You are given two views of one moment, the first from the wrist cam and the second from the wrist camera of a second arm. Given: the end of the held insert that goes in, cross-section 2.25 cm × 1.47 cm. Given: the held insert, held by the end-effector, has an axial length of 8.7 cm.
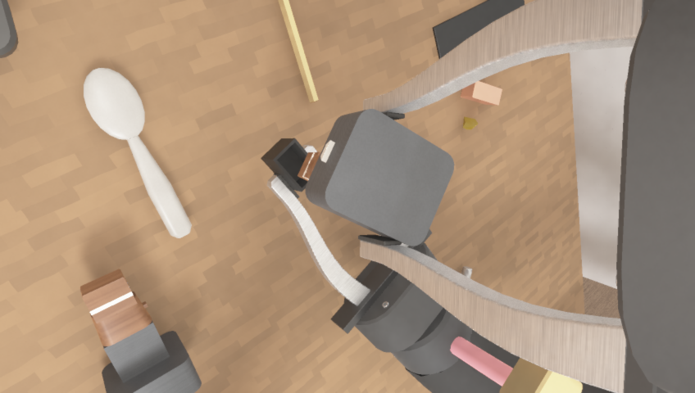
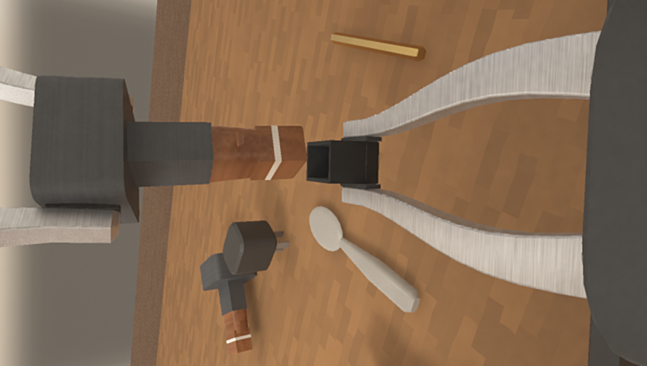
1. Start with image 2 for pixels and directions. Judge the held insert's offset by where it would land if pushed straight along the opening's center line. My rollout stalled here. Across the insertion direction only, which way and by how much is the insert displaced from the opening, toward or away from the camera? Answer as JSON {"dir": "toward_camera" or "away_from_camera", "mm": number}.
{"dir": "toward_camera", "mm": 7.9}
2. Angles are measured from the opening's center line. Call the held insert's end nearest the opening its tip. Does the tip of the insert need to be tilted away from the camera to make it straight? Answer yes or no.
yes
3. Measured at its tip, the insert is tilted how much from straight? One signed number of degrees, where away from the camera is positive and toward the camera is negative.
-5°
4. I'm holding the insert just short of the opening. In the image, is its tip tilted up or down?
Up
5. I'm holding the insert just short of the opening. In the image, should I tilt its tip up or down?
Down
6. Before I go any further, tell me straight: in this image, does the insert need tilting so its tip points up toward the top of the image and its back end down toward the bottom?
No
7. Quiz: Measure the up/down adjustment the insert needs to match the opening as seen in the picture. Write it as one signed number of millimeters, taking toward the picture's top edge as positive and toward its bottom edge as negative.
-3.4 mm
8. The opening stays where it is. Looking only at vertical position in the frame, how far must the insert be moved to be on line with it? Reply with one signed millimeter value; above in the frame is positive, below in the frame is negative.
-3.4 mm
